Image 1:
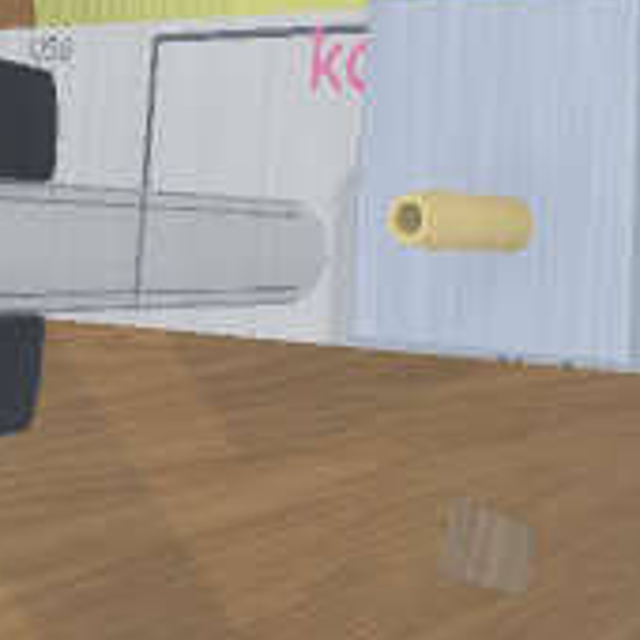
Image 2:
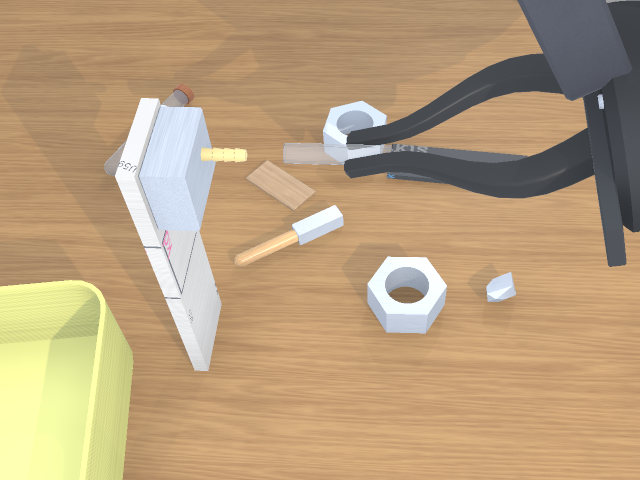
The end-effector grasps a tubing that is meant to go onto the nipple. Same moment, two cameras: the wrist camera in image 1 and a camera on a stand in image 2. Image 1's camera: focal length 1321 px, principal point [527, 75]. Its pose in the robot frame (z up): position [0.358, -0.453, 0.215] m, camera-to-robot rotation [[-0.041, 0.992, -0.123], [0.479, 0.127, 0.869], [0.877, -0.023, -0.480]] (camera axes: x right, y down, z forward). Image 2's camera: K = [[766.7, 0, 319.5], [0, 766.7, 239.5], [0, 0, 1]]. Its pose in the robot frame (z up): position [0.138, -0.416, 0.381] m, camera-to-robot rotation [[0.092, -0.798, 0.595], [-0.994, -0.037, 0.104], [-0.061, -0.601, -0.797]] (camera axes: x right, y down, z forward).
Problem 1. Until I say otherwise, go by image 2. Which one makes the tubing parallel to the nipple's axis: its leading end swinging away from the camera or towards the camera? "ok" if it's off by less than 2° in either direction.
ok
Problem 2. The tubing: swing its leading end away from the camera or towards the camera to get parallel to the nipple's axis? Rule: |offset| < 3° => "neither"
neither
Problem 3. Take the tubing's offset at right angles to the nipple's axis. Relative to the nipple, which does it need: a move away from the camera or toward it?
toward
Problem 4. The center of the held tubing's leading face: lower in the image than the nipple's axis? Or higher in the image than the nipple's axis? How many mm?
1.4 mm higher
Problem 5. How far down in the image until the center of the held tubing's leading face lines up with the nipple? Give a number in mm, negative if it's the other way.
1.4
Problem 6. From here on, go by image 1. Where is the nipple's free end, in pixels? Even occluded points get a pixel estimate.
[408, 218]
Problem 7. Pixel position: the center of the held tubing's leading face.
[286, 251]
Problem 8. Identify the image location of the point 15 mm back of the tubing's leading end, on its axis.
[155, 249]
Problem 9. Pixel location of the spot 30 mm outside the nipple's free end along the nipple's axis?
[182, 205]
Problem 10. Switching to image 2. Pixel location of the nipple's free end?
[246, 155]
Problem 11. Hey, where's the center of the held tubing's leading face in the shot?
[284, 153]
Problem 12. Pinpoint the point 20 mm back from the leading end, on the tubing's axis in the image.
[331, 154]
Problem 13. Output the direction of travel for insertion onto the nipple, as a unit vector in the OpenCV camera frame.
[-0.99, -0.04, 0.10]
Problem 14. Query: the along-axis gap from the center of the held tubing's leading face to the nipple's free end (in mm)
15.8
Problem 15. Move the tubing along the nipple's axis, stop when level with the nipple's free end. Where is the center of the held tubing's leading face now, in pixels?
[247, 152]
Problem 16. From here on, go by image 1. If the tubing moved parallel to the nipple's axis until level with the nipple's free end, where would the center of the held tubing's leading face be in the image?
[393, 253]
